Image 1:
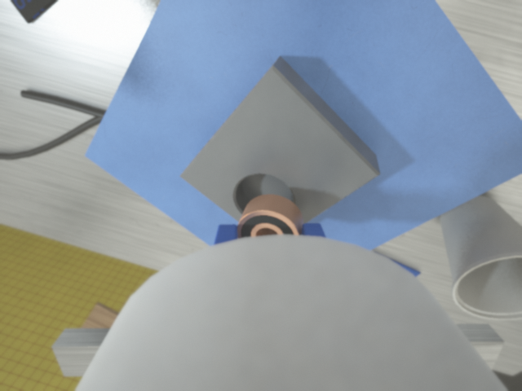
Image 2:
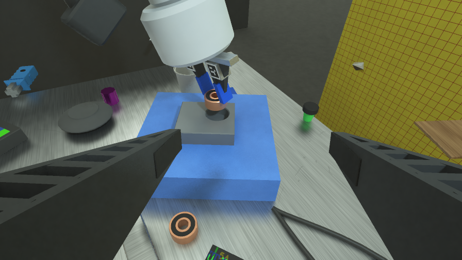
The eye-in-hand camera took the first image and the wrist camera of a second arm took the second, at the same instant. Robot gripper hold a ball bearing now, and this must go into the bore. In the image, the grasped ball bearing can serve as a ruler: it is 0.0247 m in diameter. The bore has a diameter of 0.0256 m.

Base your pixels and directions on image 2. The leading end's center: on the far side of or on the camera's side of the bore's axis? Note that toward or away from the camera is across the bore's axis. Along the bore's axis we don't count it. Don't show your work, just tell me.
far side
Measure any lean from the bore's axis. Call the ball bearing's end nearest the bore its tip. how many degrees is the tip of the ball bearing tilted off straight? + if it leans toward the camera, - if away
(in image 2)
-3.0°
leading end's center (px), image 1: x=273, y=219
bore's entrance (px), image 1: x=263, y=200
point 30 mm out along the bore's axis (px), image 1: x=247, y=251
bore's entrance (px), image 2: x=217, y=113
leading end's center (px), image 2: x=216, y=103
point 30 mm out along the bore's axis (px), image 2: x=216, y=89
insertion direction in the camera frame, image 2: [-0.02, 0.75, 0.67]
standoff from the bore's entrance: 8.3 mm
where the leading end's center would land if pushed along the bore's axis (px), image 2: x=216, y=109
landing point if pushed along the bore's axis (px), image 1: x=276, y=207
